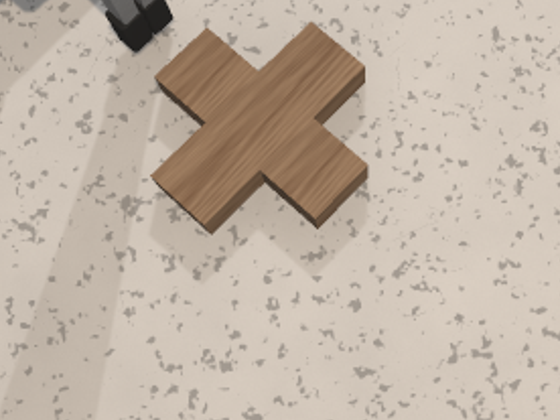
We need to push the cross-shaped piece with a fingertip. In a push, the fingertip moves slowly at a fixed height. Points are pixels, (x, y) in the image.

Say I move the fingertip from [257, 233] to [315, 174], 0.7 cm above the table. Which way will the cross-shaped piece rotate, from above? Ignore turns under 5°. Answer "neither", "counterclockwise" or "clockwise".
counterclockwise
